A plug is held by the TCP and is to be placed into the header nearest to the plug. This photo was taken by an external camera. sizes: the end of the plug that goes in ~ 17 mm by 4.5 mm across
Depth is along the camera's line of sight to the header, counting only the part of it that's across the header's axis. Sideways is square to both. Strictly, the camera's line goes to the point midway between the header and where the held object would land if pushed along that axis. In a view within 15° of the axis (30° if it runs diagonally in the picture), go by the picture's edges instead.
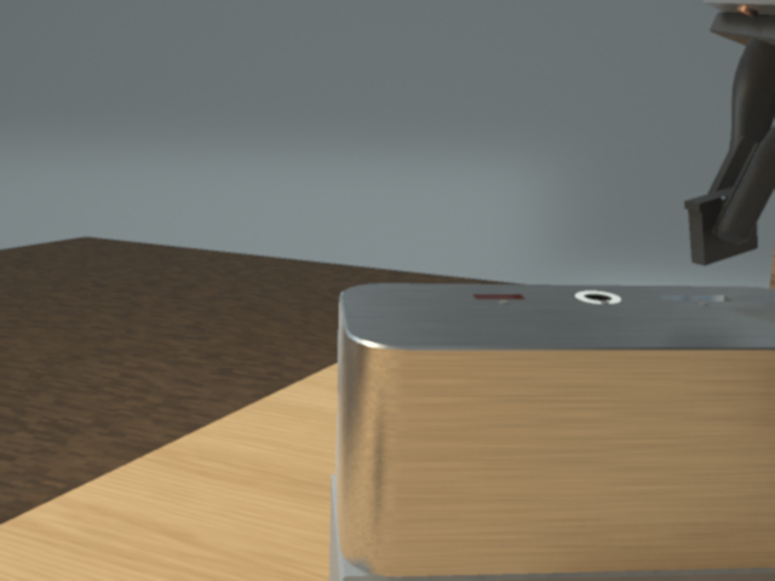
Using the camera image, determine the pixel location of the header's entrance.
[695, 298]
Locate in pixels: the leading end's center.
[725, 256]
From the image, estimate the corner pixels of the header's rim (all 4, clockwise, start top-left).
[657, 295], [724, 295], [733, 301], [664, 300]
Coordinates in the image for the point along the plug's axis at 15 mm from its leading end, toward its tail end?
[721, 196]
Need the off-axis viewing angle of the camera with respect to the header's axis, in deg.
75 deg
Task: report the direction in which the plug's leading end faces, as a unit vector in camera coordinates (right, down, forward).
[0.16, 0.94, 0.29]
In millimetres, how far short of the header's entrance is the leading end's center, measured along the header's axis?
10.8 mm
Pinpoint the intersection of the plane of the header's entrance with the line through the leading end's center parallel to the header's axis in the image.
[719, 298]
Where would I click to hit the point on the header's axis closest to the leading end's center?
[700, 255]
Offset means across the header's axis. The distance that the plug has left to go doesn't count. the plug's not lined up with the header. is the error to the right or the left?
to the right
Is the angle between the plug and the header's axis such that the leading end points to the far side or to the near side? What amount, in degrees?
Far side, 5 deg
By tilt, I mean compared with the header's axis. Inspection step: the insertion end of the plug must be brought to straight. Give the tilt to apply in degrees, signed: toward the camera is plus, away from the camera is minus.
5°
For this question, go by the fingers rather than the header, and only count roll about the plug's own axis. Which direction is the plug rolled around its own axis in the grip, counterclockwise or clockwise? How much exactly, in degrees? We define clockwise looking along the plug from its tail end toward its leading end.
Counterclockwise, 29 deg
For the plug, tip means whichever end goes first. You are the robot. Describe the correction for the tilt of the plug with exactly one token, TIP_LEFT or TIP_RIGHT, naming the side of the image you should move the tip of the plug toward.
TIP_LEFT
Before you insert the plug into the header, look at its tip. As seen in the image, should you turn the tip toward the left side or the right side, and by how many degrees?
The left side, 10 degrees
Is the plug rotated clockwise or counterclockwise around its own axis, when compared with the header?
Counterclockwise
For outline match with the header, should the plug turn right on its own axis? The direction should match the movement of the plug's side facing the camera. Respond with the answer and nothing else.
No
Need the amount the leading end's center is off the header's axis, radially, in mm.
6.1 mm
